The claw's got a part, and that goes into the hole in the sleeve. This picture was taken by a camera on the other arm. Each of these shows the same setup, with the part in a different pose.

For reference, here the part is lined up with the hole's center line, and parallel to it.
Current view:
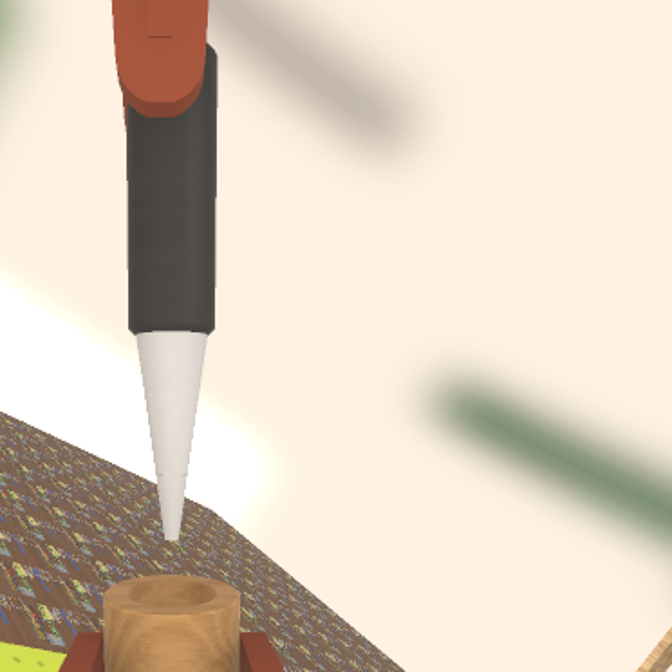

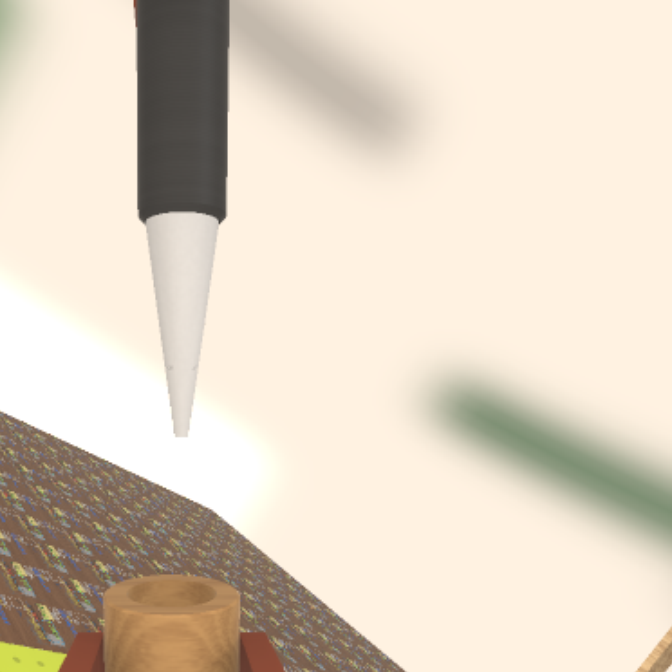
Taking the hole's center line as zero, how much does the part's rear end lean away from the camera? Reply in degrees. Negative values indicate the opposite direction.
0
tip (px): (181, 437)

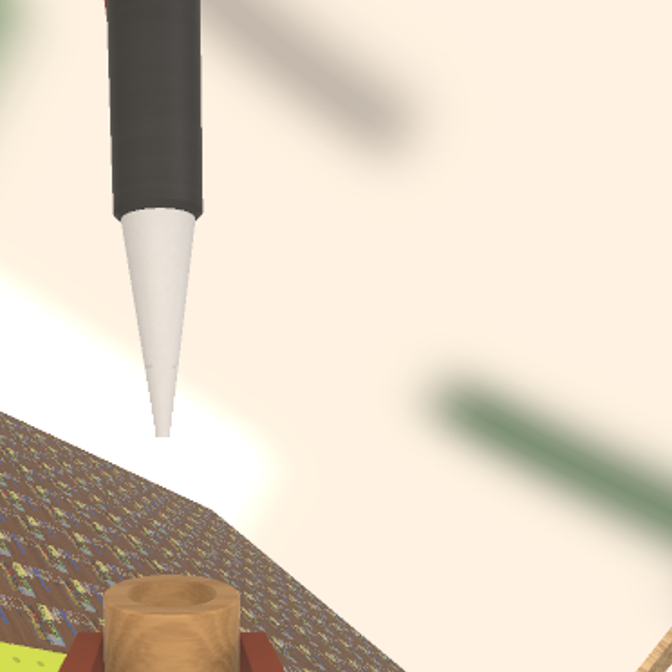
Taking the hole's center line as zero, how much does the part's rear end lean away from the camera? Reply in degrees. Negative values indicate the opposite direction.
1
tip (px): (162, 436)

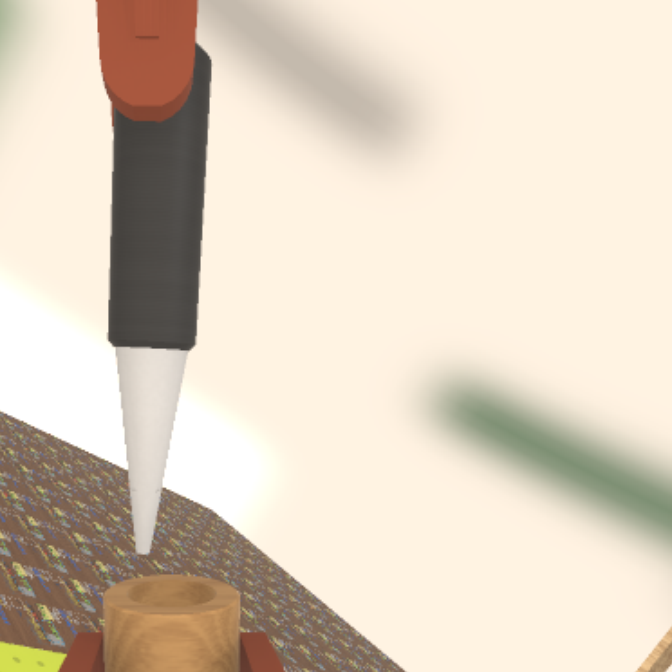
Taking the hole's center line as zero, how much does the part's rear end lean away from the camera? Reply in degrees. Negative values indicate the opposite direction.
-4
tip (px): (142, 552)

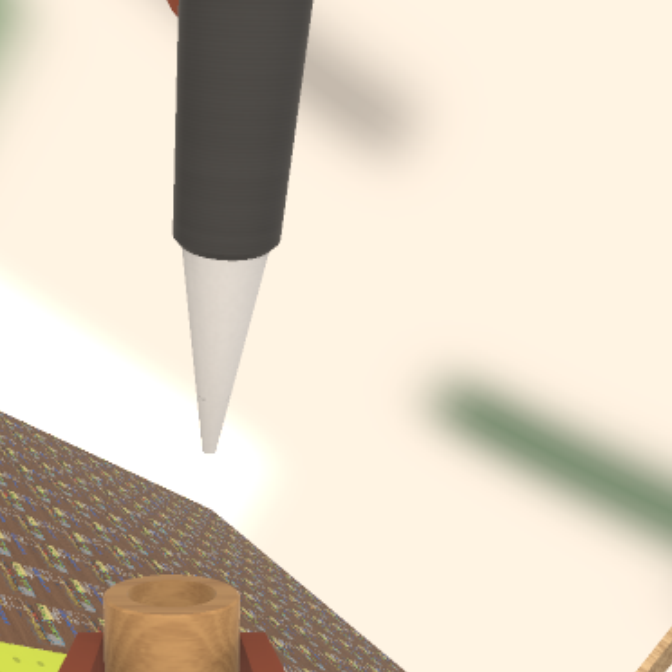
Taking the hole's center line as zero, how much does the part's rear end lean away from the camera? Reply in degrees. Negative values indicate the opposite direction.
-32
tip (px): (209, 450)

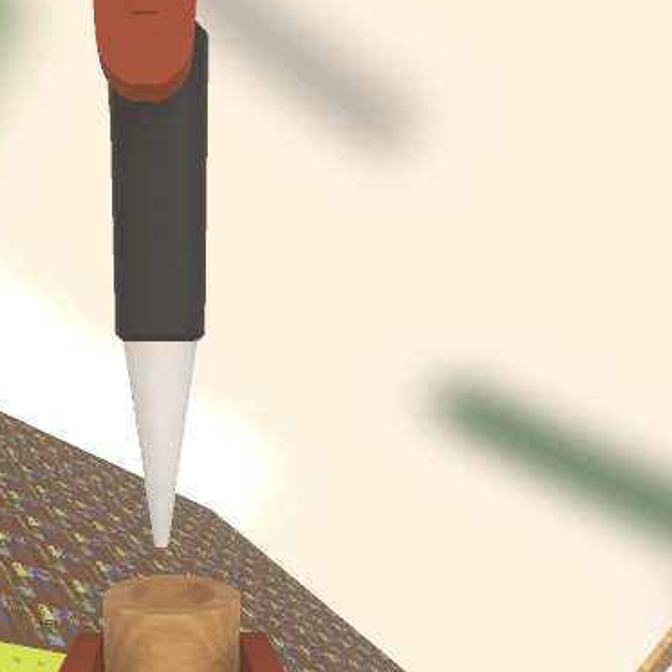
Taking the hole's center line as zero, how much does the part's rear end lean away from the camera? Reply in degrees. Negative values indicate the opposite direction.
-6
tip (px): (161, 545)

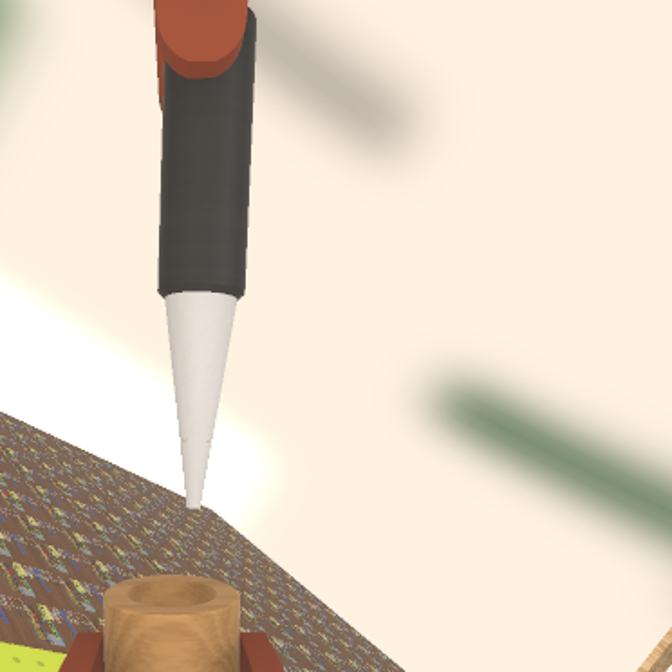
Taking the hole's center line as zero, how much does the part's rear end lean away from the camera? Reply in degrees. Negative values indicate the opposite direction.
2
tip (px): (193, 507)

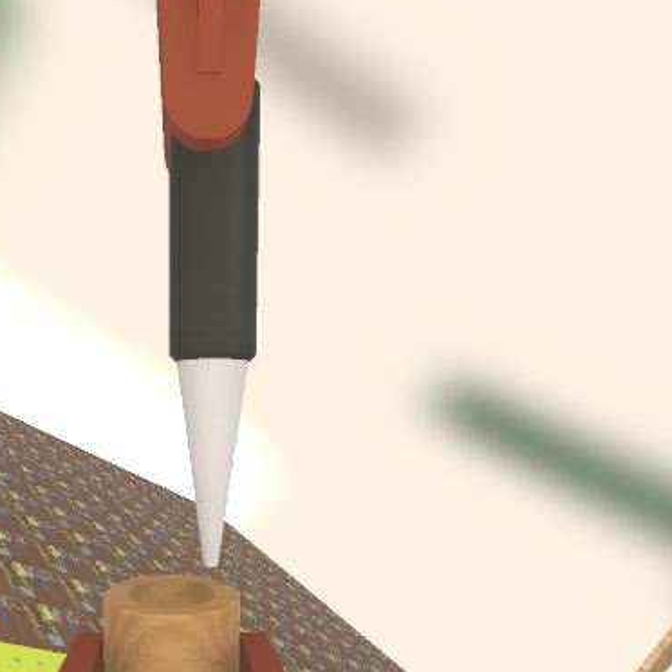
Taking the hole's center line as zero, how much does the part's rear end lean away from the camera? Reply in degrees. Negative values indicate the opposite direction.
1
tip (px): (210, 565)
